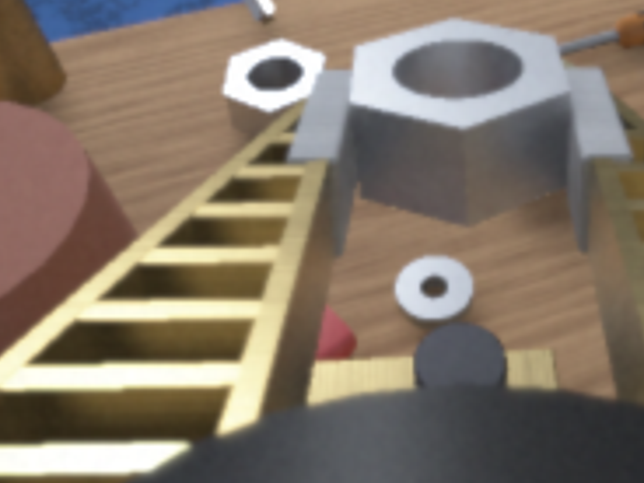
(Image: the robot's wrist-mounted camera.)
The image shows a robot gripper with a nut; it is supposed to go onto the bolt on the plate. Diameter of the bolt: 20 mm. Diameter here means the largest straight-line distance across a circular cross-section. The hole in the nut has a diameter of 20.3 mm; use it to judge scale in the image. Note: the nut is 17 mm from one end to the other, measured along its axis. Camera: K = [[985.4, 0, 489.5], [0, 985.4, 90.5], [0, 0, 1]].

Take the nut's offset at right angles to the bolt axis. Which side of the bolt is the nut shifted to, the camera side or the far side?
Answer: The camera side, 3.3 mm.
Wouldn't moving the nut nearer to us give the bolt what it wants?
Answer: No
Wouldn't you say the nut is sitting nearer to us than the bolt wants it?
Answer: Yes
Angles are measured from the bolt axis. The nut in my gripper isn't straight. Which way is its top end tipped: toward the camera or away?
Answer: Away from the camera.
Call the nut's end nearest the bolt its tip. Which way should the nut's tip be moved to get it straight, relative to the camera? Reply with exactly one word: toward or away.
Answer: away
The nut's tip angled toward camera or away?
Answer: toward
